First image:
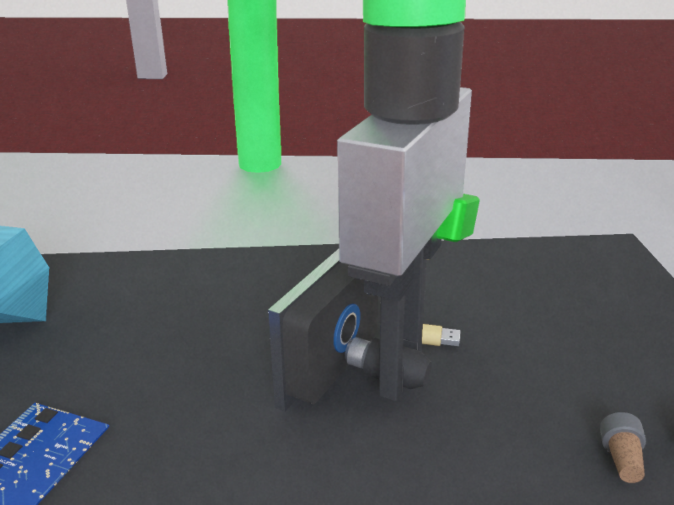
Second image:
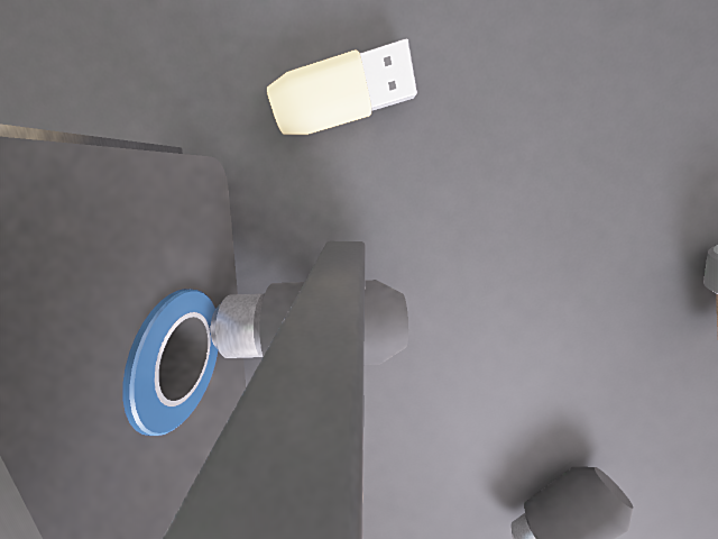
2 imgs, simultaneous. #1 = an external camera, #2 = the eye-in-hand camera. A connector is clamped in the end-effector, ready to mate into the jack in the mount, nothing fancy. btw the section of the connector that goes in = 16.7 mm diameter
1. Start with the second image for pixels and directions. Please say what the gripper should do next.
Tilt the connector's back end 5° down in the image, pivoting on its leading end. Shift the connector 8 mm down in the image and 12 mm toward the camera. Then push it straight in.
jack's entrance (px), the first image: (348,328)
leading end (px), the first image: (348,349)
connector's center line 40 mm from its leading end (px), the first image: (412,369)
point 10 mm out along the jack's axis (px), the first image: (363,333)
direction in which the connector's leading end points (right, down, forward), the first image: [-0.91, -0.24, 0.35]
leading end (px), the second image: (221,326)
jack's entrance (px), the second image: (186,357)
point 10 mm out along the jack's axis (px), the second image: (232,359)
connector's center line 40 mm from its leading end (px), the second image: (370,321)
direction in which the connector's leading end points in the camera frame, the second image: [-1.00, 0.03, -0.01]
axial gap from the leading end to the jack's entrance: 1 mm
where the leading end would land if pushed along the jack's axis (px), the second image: (219,325)
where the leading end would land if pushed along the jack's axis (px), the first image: (347,349)
